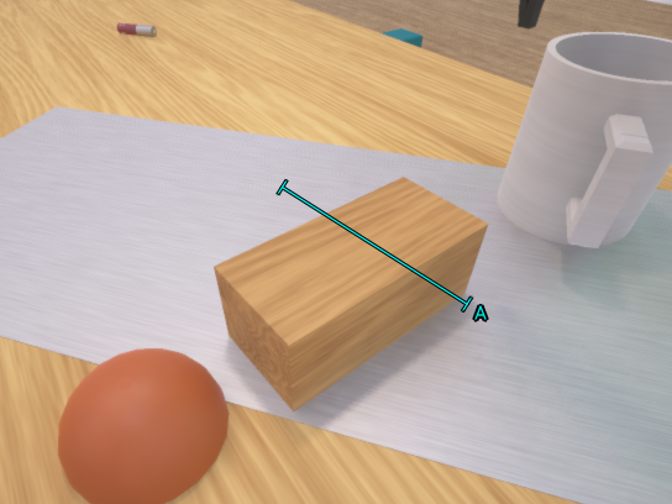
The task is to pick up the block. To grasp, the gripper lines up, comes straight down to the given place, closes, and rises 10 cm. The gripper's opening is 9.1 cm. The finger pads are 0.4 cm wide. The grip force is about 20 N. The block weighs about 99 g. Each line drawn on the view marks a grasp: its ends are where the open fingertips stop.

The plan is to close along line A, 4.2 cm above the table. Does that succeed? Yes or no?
No
